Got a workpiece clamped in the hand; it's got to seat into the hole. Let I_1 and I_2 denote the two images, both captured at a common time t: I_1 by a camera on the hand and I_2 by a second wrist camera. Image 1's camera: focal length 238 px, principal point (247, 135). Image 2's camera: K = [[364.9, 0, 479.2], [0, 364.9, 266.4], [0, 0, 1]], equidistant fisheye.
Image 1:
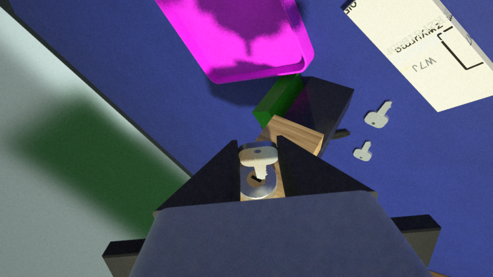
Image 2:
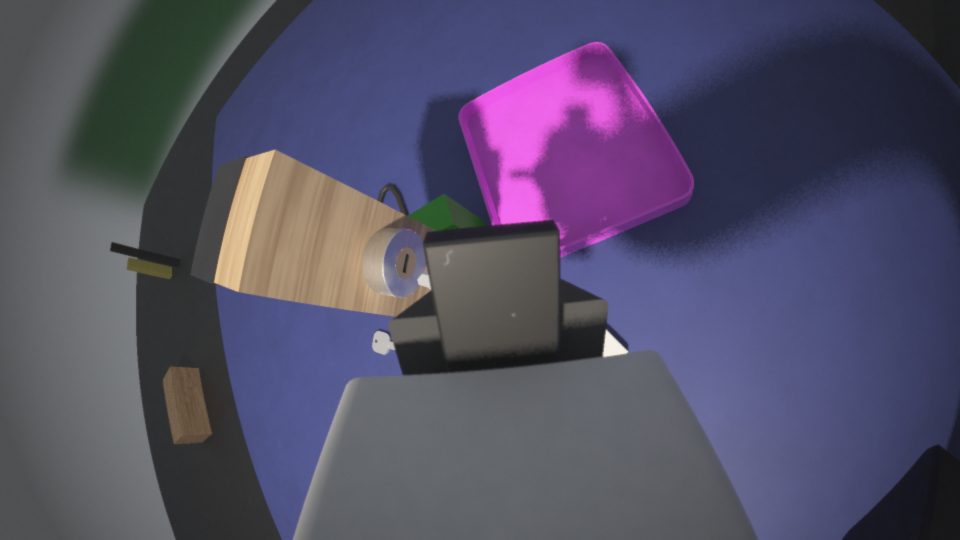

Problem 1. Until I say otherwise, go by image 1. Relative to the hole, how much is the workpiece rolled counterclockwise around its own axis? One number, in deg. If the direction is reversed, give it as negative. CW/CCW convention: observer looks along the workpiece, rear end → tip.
37
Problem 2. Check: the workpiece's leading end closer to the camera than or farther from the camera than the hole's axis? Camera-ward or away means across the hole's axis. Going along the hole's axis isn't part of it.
Closer
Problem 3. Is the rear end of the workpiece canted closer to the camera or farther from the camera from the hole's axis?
Closer
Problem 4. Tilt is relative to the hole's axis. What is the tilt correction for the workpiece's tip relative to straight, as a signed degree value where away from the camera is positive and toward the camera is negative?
-2°
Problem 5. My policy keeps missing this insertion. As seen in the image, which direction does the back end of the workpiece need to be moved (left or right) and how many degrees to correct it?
Right, 2 degrees
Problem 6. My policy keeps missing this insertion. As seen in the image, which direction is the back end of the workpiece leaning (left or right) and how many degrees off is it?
Left, 2 degrees
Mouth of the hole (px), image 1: (256, 178)
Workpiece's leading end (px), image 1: (263, 177)
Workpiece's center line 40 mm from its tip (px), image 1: (257, 148)
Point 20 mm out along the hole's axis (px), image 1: (253, 165)
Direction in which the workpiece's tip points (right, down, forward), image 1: [0.14, 0.55, 0.82]
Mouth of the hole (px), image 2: (406, 263)
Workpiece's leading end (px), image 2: (419, 280)
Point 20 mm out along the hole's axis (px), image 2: (443, 267)
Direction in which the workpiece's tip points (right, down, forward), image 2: [-0.86, -0.09, 0.50]
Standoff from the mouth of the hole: 9.5 mm
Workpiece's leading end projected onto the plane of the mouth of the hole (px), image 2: (402, 278)
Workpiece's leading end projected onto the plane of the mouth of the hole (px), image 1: (263, 183)
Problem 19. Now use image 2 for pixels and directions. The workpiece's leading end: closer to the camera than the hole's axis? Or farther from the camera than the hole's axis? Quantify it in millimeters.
Closer, 1.1 mm
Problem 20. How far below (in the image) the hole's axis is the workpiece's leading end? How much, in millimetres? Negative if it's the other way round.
6.7
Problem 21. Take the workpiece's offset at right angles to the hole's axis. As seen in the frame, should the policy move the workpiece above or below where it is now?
Above
